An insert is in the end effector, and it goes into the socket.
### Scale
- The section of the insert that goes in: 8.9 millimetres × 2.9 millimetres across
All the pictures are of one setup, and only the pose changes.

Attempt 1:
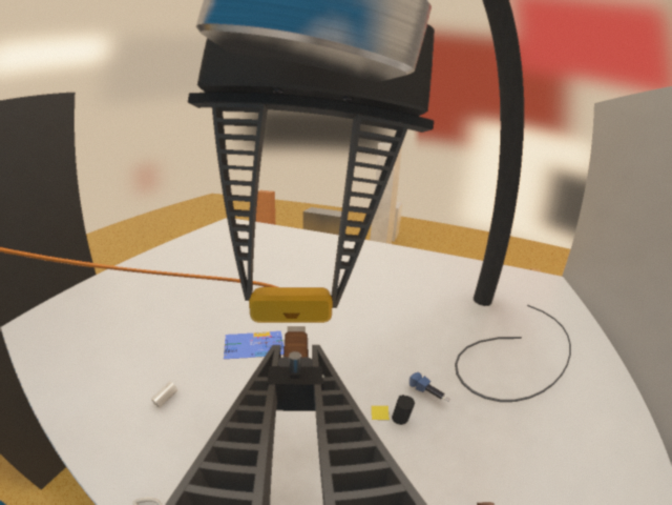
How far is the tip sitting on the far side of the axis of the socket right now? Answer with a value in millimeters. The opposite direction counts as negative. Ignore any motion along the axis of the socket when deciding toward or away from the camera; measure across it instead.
-1.8

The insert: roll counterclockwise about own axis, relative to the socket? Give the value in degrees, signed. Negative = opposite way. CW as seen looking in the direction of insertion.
-2

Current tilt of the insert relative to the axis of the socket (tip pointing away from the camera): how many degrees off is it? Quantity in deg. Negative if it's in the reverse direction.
-6
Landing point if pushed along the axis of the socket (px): (297, 313)

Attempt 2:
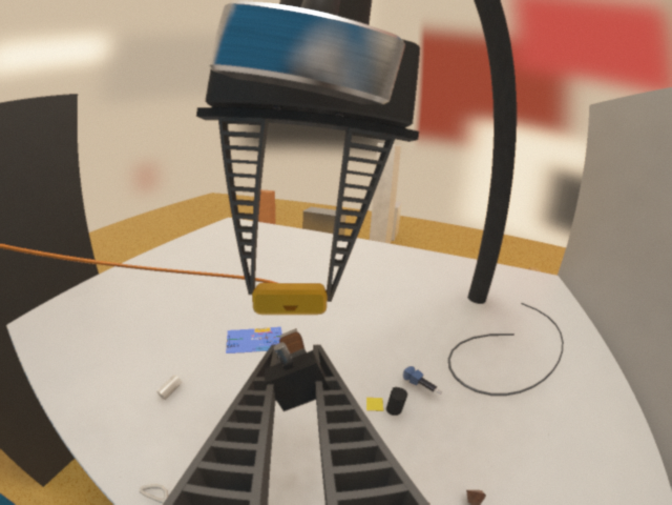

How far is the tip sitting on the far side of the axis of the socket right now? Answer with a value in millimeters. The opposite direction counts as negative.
-2.1

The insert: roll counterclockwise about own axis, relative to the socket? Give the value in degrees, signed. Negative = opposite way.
21

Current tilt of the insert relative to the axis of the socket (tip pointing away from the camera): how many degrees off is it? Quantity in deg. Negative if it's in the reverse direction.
4
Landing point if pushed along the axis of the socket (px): (292, 305)

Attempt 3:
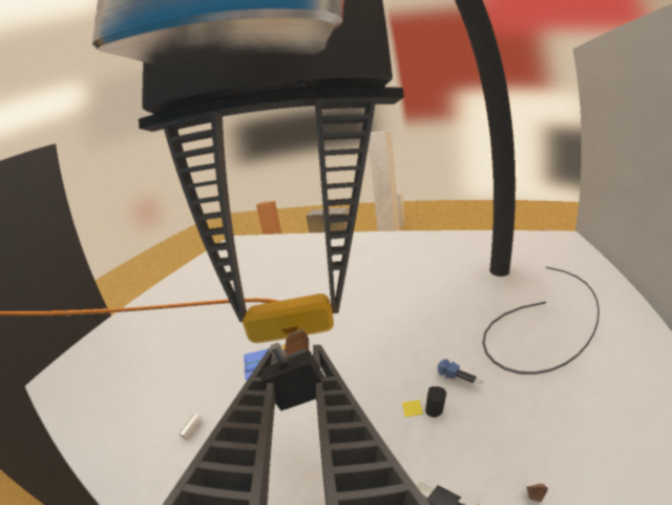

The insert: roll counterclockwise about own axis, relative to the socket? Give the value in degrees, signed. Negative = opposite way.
14

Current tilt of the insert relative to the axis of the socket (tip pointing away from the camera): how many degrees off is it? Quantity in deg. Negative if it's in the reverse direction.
2
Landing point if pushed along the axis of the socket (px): (297, 330)
